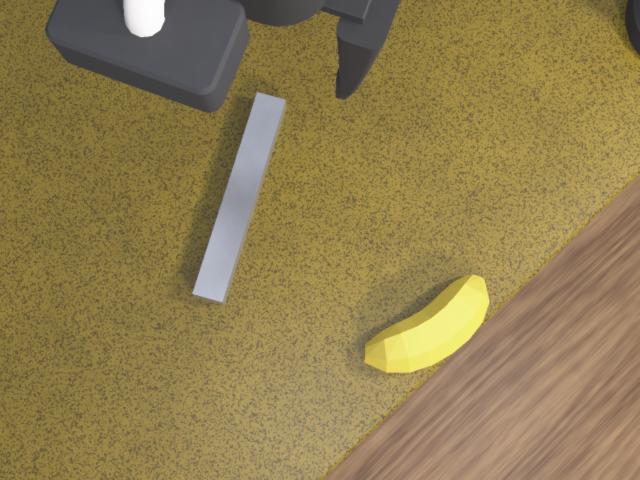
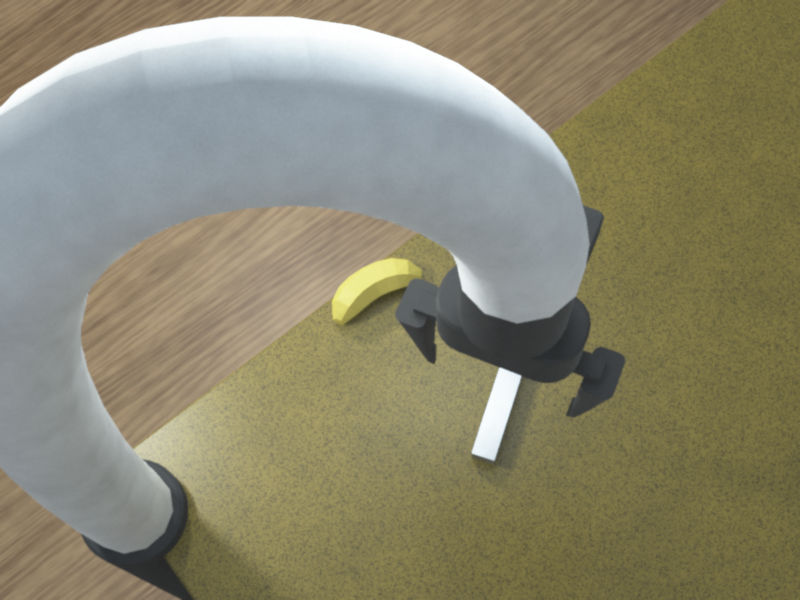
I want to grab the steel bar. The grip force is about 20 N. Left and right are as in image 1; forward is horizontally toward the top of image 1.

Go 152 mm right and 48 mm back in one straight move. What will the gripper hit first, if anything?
Nothing
